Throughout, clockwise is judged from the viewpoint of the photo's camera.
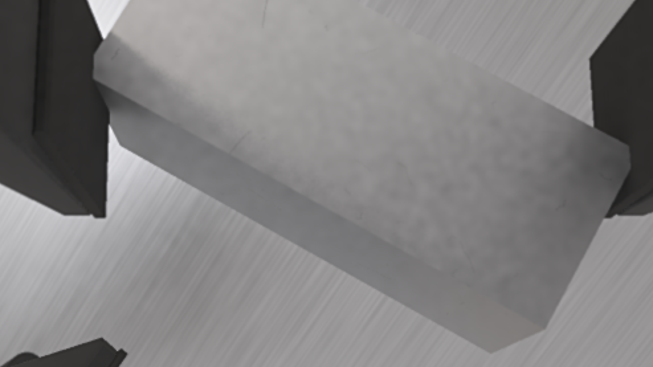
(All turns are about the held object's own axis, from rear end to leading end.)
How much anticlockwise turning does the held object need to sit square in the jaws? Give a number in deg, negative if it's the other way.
+30
